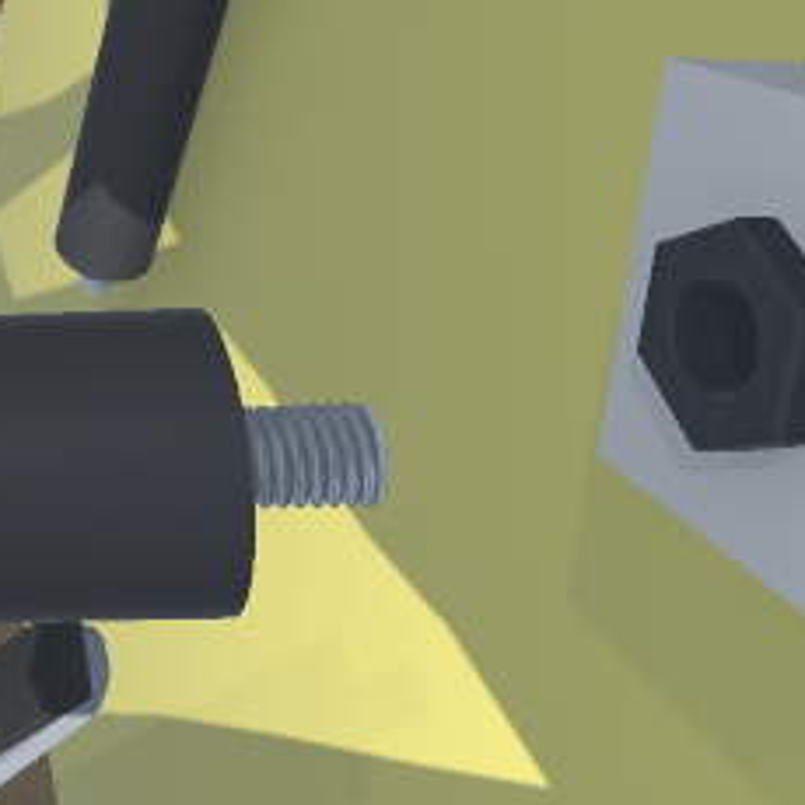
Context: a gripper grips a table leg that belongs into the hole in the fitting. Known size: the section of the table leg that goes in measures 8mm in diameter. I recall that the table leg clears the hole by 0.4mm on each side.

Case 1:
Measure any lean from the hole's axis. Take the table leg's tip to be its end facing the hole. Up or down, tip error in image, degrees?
Up 4°
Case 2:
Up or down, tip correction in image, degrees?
Down 4°
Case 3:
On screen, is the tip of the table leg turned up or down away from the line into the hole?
up
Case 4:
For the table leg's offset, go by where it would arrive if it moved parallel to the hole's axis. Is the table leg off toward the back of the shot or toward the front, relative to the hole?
Toward the back
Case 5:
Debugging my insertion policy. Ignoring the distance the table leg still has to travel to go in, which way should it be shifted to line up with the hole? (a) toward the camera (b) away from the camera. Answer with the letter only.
a
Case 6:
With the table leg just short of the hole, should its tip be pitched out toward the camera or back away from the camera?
Back away from the camera
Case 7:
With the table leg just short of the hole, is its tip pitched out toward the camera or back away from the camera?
Out toward the camera
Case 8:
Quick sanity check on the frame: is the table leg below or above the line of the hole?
Below
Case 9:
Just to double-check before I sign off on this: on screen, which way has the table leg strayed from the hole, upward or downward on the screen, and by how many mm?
Downward, 9 mm
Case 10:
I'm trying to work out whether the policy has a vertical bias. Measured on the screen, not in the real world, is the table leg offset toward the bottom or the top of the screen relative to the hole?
Bottom
